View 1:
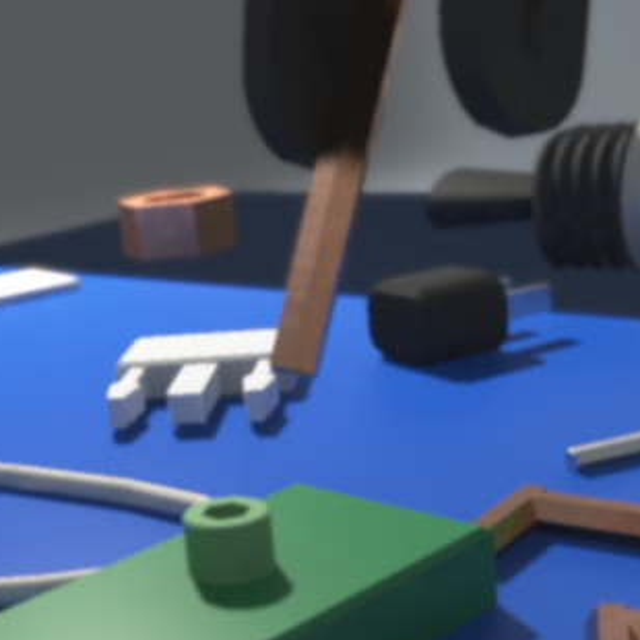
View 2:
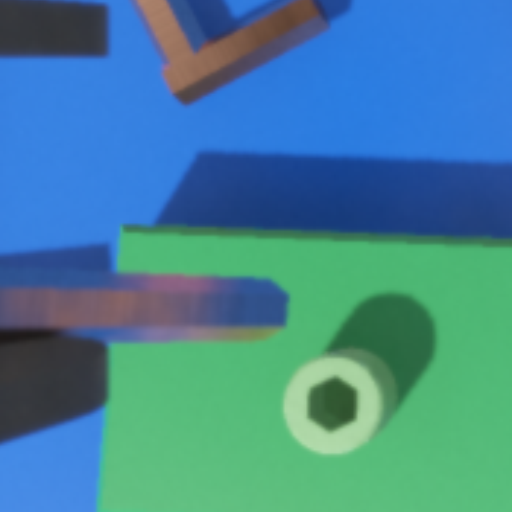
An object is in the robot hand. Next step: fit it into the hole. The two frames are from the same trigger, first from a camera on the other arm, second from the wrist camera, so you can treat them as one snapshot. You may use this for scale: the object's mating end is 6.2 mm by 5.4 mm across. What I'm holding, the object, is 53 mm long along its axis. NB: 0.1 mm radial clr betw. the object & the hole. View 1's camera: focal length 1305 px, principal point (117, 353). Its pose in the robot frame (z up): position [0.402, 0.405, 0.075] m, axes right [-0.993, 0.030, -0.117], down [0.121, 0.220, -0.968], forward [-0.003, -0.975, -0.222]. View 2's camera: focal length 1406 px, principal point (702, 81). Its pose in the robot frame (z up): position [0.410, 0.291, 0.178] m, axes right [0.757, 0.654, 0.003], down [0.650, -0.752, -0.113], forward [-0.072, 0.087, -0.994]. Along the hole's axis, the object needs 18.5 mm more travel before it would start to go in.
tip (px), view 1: (292, 374)
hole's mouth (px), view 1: (226, 511)
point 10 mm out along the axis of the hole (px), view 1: (218, 435)
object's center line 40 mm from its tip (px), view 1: (371, 43)
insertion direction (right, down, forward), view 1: [0.12, 0.97, 0.22]
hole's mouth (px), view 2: (332, 404)
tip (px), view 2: (269, 309)
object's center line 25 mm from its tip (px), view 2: (60, 306)
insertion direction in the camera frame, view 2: [0.00, 0.11, 0.99]
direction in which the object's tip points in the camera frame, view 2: [0.42, 0.15, 0.89]
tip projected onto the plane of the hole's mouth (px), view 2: (319, 301)
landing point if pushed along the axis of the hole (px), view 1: (305, 523)
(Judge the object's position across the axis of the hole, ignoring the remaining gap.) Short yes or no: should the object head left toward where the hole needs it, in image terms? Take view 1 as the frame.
Yes
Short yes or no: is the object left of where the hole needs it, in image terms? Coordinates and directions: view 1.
No
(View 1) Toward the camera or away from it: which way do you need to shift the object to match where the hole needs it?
Away
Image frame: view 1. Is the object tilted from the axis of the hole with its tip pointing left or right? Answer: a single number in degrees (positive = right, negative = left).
-19.1
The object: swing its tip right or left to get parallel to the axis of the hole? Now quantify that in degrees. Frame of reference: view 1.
right, 19.1°
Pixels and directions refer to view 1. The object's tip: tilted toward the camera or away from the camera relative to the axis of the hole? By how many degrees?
toward, 16.7°
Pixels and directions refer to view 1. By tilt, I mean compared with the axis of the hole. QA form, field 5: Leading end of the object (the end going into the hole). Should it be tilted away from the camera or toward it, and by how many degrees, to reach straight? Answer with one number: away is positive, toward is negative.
16.7°
